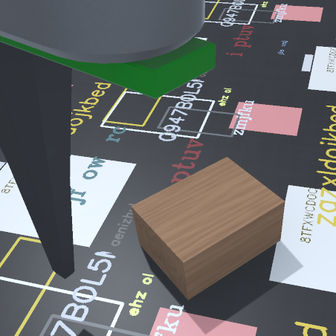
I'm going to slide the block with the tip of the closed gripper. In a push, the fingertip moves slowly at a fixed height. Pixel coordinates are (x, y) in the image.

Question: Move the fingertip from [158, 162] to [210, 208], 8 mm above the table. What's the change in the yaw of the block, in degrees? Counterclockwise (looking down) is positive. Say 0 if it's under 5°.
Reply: -16
